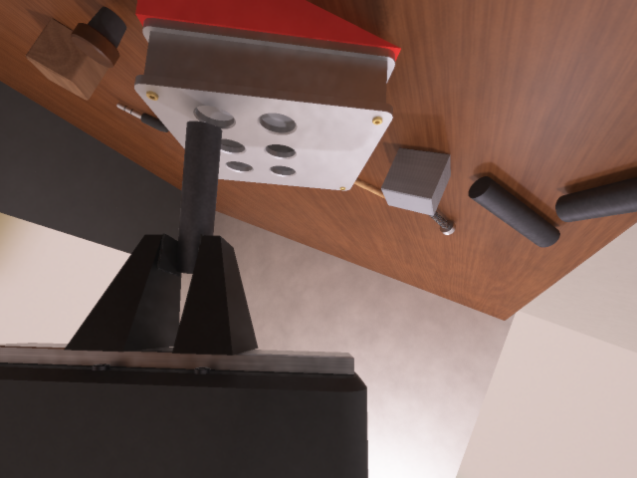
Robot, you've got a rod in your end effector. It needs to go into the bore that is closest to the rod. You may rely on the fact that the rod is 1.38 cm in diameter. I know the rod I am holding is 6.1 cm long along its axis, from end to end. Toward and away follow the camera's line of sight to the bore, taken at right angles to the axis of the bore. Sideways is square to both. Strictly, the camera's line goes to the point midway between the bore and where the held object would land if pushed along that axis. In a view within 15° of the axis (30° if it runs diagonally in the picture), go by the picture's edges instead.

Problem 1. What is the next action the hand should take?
Tilt the rod's rear end 11.1° toward the camera, pivoting on its tip. Move the rod 3.5 mm right and 1.8 mm toward the camera. Then slide it straight in.

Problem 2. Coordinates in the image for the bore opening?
x=215, y=118

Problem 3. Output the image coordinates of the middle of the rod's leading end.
x=204, y=127

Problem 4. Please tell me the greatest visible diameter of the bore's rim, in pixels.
40 px

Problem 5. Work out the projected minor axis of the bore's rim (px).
19 px

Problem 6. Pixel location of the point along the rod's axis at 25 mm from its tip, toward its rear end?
x=200, y=187

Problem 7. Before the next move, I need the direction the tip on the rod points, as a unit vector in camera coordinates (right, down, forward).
[0.11, -0.99, -0.08]

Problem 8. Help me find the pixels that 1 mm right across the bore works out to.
2.6

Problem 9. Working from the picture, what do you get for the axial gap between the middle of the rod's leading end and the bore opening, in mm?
4.2 mm

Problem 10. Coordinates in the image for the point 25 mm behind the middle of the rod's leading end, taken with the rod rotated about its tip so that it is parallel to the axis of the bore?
x=198, y=185

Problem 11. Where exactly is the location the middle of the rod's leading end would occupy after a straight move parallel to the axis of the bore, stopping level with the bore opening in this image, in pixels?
x=206, y=117
